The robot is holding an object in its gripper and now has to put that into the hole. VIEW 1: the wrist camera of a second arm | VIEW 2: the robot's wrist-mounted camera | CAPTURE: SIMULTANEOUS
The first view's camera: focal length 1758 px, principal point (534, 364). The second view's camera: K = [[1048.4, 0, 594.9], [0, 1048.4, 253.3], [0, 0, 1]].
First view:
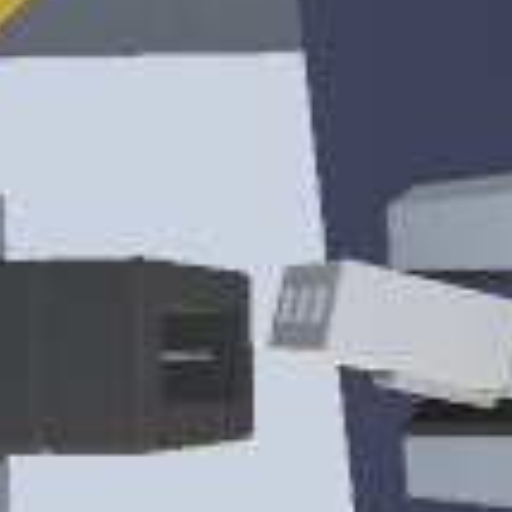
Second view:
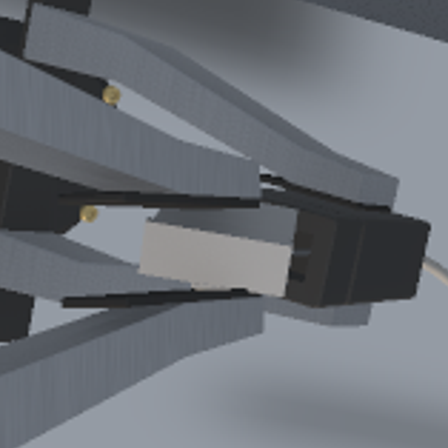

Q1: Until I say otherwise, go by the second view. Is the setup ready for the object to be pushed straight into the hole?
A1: No. Tilt the object's rear end 19 degrees up in the image and 29 degrees away from the camera, pivoting on its leading end. Twist it 2 degrees counterclockwise, as seen from its rear end. Shift the object 4 mm down in the image and 2 mm away from the camera. Then slide it straight in.

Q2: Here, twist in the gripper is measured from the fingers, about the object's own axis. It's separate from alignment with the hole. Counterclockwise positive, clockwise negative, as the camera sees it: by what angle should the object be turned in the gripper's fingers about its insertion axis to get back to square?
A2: 12°

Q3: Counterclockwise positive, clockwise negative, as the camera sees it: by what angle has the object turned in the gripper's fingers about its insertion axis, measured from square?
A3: -12°

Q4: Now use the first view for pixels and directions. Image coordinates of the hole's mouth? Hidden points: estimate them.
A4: (202, 355)

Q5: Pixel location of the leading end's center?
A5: (302, 305)

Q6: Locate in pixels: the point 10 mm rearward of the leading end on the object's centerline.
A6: (401, 328)

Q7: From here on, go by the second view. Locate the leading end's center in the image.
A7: (234, 220)

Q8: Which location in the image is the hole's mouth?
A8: (260, 244)

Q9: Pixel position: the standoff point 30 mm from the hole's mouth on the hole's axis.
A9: (144, 244)

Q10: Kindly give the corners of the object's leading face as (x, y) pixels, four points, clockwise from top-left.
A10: (175, 186), (298, 209), (291, 252), (169, 231)

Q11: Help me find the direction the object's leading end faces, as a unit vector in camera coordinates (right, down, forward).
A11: [-0.17, -0.35, 0.92]

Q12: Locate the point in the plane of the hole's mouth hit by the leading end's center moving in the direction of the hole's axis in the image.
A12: (267, 221)

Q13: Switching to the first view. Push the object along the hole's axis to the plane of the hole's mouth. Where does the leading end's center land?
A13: (204, 307)
